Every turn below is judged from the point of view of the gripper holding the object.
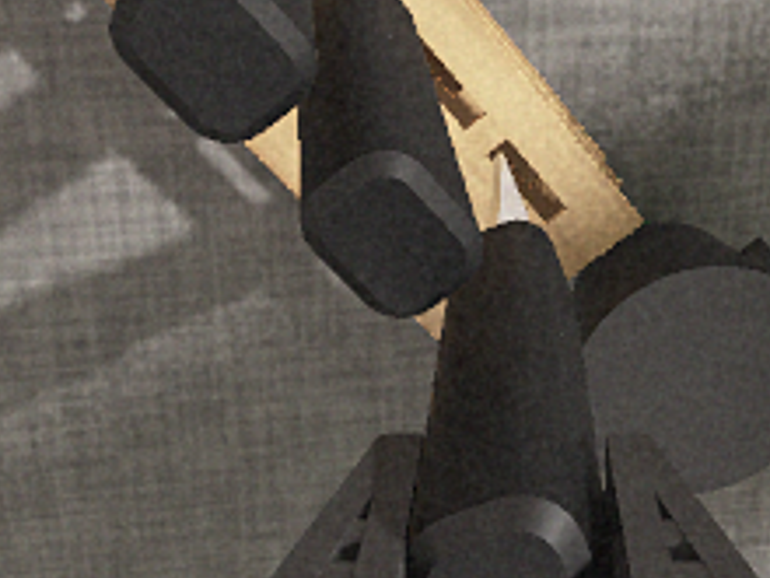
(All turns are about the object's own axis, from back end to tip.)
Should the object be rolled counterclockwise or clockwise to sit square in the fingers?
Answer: clockwise
